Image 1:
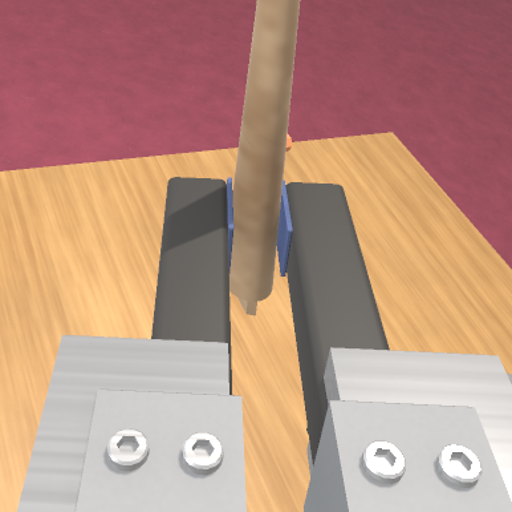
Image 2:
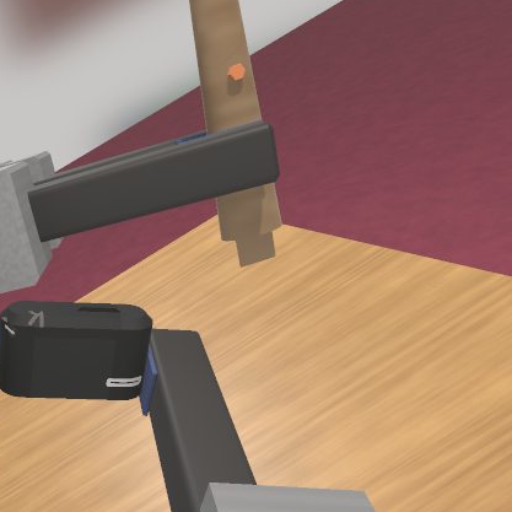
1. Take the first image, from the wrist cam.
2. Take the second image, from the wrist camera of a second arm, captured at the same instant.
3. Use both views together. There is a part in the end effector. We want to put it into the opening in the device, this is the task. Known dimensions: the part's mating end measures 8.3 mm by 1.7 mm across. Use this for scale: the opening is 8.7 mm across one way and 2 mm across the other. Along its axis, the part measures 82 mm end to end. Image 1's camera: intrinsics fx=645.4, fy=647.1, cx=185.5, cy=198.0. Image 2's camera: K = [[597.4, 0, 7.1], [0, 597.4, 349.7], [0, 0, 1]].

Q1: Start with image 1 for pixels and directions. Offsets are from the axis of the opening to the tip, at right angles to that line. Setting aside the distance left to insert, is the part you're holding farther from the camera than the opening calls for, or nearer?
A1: Farther

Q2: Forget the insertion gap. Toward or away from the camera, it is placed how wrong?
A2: Too far away from the camera

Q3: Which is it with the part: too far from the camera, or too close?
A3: Too far from the camera, 23.1 mm.

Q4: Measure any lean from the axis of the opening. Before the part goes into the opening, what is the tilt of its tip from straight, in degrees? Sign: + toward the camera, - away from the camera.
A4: -20.7°

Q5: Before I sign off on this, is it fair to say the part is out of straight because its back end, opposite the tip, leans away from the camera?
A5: No

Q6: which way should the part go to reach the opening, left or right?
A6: right

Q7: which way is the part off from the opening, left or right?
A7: left

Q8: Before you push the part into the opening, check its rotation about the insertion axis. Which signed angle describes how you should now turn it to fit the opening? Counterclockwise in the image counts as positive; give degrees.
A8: -7.8°

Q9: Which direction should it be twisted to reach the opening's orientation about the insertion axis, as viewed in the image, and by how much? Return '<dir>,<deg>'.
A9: clockwise,7.8
